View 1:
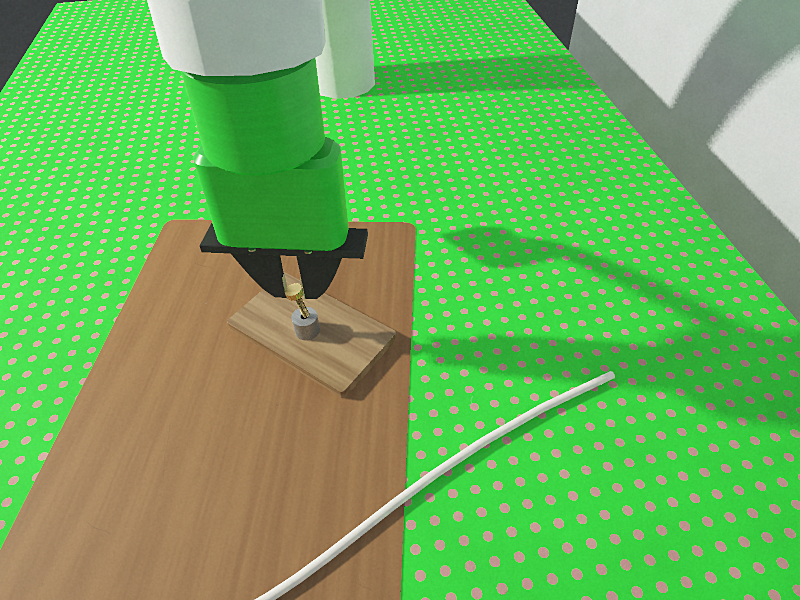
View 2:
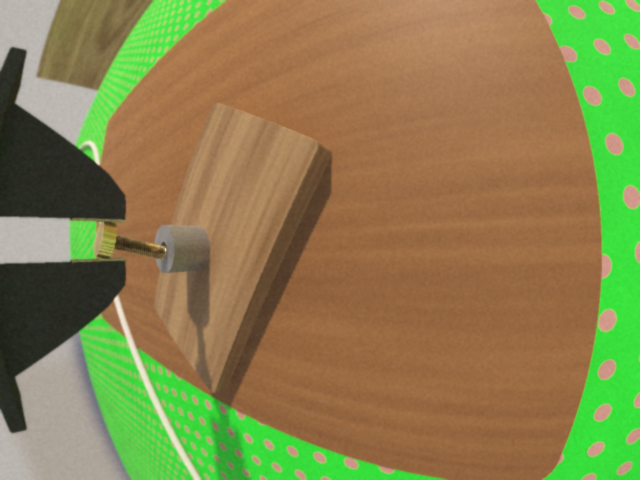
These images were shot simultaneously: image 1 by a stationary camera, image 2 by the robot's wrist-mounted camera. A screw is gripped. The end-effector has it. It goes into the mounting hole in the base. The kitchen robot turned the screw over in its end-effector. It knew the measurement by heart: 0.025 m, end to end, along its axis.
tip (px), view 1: (306, 314)
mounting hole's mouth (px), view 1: (304, 316)
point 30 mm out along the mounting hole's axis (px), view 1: (297, 286)
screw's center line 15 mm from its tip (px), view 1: (298, 300)
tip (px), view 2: (163, 253)
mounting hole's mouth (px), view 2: (163, 249)
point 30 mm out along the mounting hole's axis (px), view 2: (85, 250)
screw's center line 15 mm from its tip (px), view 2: (126, 244)
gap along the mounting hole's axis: 0.6 mm
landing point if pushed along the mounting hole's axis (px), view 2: (164, 253)
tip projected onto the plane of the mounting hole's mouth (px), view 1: (306, 315)
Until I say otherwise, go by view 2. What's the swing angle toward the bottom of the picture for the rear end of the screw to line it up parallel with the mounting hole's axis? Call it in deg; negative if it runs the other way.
11.8
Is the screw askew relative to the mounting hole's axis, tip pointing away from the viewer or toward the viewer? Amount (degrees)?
away, 1.1°
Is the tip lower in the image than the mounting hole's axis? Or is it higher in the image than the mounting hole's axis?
lower
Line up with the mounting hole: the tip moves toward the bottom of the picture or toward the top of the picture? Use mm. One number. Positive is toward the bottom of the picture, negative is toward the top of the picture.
-1.5
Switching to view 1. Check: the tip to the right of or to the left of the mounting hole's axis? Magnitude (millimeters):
right, 1.6 mm
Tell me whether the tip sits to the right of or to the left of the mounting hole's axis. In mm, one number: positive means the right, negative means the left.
1.6
